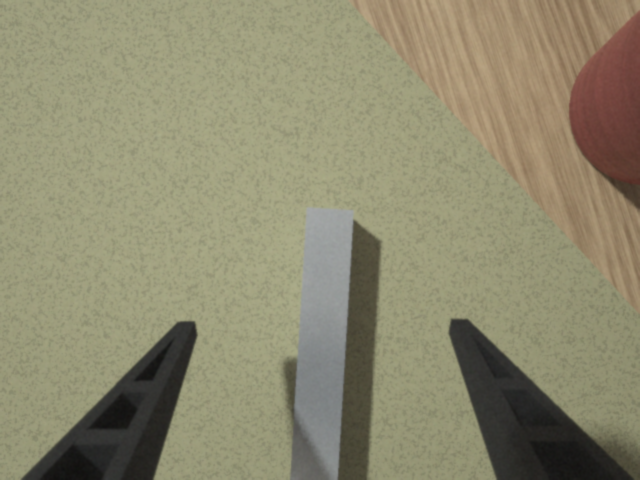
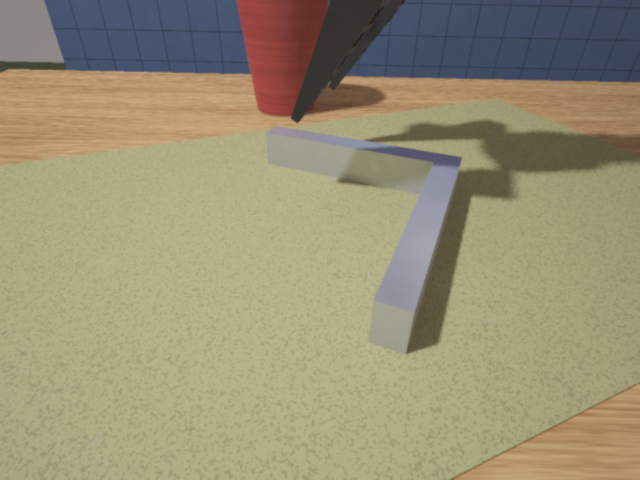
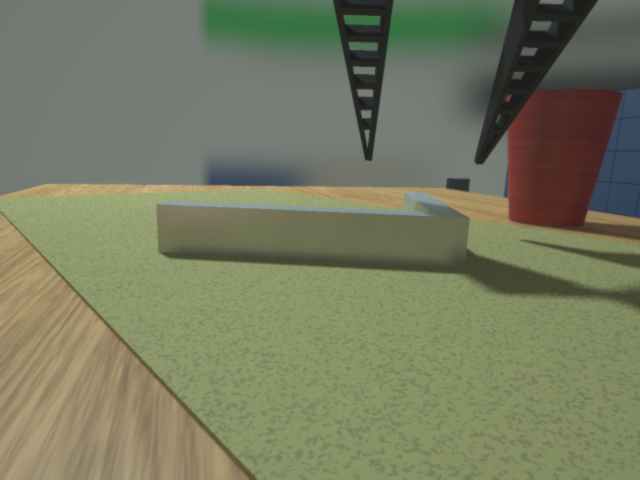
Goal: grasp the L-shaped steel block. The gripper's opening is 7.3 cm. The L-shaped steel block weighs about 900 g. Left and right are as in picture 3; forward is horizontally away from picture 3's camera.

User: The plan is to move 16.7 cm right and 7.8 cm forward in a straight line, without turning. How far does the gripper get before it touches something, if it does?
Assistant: About 9.2 cm
